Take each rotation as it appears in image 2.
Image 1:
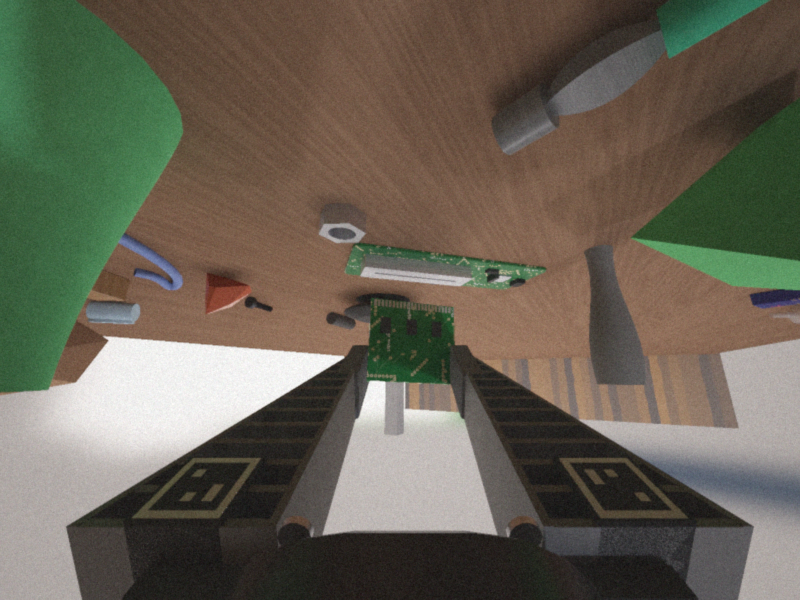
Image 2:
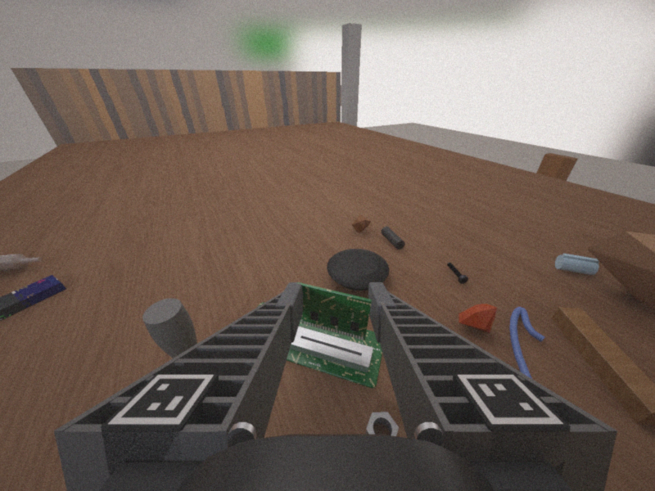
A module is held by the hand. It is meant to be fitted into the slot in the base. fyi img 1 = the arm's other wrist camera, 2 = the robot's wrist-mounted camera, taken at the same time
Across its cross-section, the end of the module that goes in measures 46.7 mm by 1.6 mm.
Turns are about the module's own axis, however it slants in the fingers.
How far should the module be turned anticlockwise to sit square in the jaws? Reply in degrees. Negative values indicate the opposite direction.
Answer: 16
